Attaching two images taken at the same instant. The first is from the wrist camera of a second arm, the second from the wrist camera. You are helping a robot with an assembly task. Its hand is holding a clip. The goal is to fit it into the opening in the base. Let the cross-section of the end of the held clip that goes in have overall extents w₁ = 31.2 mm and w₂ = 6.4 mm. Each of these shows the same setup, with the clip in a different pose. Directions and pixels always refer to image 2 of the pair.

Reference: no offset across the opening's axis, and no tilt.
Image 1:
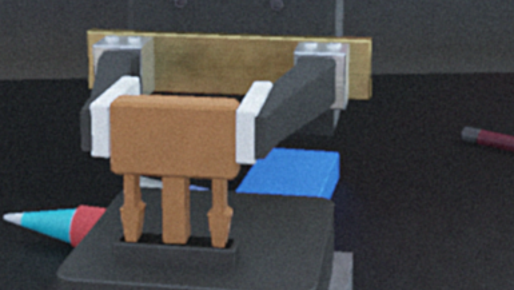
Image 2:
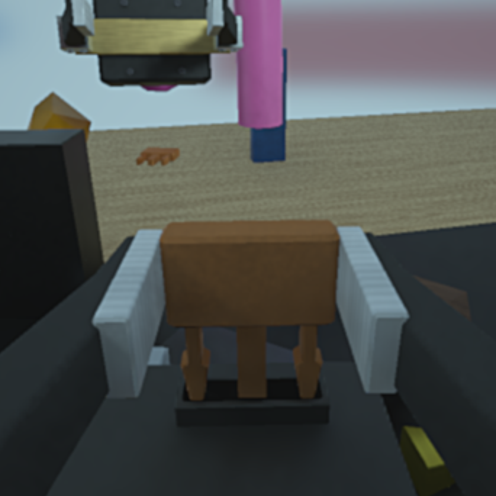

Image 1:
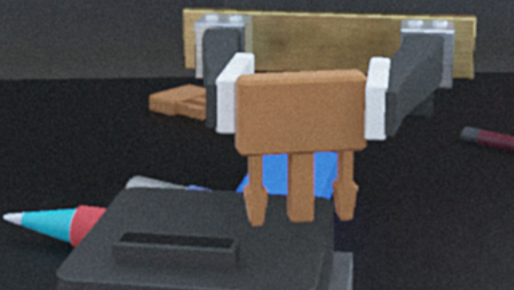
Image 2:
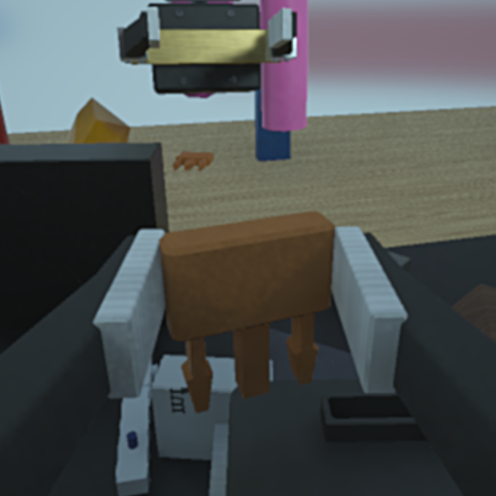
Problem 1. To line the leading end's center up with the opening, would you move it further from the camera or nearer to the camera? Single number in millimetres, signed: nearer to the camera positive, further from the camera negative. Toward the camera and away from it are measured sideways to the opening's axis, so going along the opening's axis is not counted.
-8
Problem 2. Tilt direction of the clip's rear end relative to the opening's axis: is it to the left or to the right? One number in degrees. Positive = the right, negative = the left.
0
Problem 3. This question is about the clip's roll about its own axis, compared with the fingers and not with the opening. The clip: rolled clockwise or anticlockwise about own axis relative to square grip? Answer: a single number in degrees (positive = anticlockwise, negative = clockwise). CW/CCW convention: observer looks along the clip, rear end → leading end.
19
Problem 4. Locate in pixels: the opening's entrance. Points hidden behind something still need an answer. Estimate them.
[395, 406]
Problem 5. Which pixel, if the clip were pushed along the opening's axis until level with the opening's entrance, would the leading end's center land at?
[252, 414]

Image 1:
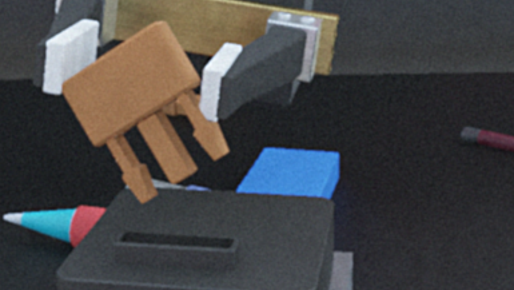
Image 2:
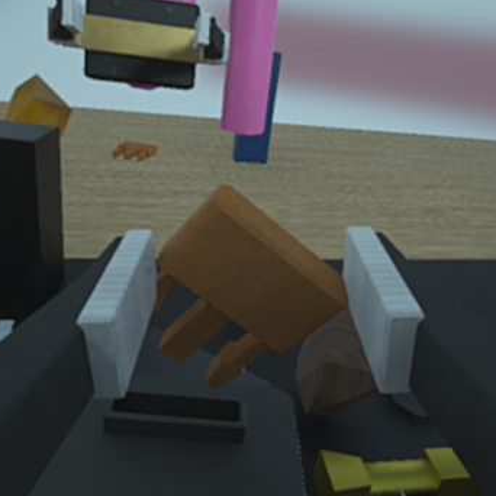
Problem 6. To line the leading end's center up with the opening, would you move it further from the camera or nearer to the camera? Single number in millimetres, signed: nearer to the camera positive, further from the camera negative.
-1
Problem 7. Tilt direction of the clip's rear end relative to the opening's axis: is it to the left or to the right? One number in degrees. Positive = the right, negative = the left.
32
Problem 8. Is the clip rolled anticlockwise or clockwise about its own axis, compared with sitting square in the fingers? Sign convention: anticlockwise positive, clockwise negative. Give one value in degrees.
-9
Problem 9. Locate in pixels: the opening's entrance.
[177, 406]
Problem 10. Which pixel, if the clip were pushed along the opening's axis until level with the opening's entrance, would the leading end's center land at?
[167, 407]
